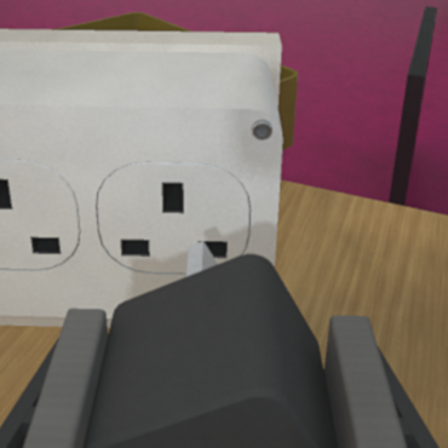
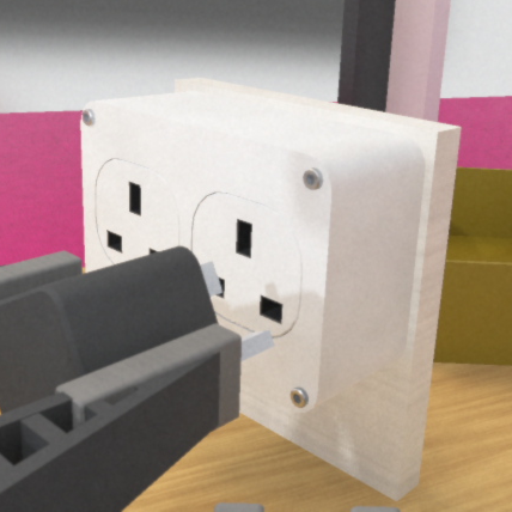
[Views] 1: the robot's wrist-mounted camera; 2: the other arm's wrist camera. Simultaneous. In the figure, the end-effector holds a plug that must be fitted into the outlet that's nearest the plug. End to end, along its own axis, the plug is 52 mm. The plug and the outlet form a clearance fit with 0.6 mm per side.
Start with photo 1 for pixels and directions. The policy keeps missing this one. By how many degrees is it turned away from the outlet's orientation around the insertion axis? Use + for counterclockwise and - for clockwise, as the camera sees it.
28°
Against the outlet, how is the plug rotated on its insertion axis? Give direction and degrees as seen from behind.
Anticlockwise 28°
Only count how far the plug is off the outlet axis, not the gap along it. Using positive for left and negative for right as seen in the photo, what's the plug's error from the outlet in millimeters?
-12.6 mm
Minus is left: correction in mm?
-12.6 mm
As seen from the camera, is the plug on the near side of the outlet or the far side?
far
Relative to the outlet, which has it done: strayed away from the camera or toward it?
away
